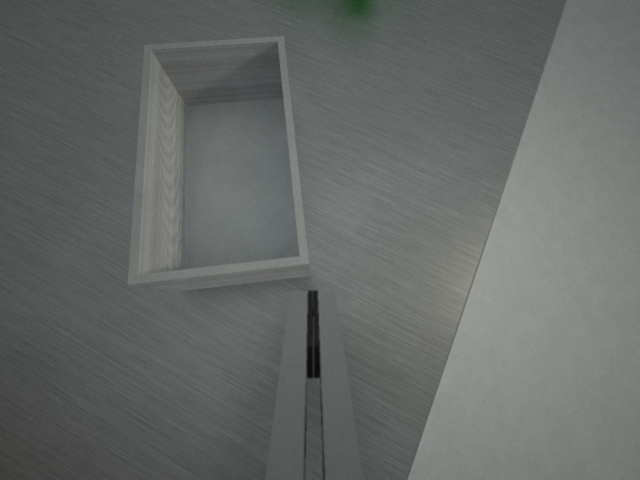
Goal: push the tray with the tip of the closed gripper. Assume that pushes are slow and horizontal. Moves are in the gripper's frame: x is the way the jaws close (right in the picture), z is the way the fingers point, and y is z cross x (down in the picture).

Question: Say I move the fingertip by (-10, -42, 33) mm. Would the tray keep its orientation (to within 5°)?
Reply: No

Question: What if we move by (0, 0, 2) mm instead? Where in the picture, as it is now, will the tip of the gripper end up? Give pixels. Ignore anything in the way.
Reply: (312, 302)

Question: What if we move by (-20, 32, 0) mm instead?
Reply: (274, 356)

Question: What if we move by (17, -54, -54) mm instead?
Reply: (403, 247)

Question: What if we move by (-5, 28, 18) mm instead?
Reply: (304, 326)
